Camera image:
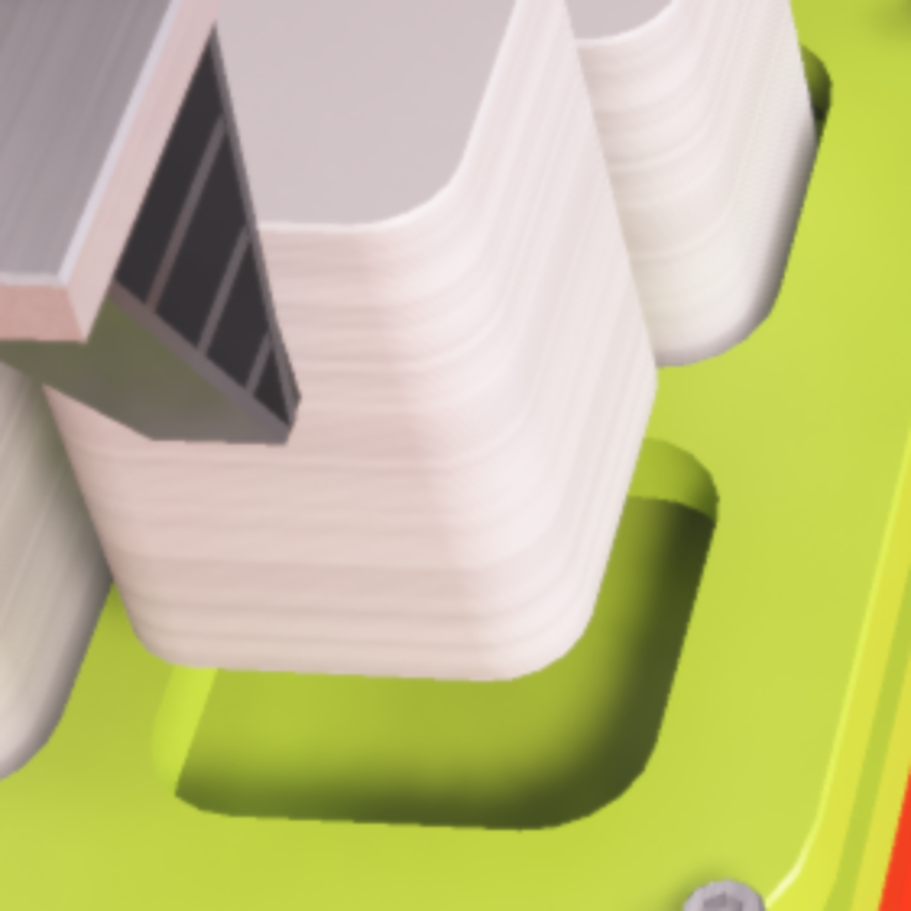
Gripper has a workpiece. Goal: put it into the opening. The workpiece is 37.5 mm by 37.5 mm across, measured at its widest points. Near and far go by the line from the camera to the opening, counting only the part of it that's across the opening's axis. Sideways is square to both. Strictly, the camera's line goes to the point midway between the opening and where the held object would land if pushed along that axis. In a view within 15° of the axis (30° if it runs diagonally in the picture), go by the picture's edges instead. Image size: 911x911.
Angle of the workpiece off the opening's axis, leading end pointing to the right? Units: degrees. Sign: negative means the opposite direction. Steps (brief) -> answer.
Leading end at [399, 496]
50 mm back along its center line: [263, 52]
If it were straight, that would be at [263, 51]
The difference has a component of 0.3 px to the right
At about 13.78 px/mm, that's 0.3 / 13.78 = 0.0 mm
Its rear end leans asin(0.0 / 50) = 0° that way
Answer: 0
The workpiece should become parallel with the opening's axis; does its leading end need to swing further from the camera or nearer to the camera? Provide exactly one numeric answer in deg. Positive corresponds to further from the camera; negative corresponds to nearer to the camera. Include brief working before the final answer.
Leading end at [399, 496]
50 mm back along its center line: [263, 52]
If it were straight, that would be at [263, 51]
The difference has a component of 0.3 px nearer to the camera
At about 8.9 px/mm, that's 0.3 / 8.9 = 0.0 mm
Its rear end leans asin(0.0 / 50) = 0° that way
Answer: 0
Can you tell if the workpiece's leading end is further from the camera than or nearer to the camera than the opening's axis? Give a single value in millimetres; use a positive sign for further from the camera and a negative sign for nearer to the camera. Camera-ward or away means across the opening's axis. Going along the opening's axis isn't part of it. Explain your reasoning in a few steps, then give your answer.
Leading end at [399, 496], opening at [439, 620]
Gap along the axis ≈ 15.0 mm
Pushed straight in, it lands at [436, 615]
Its miss has a component of 5.4 px further from the camera
Scale that way ≈ 8.93 px/mm
Offset = 5.4 / 8.93 = 0.6 mm
Answer: 0.6
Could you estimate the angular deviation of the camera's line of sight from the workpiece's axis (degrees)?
44 deg
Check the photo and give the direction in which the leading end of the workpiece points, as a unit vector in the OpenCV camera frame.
[0.07, 0.72, 0.69]
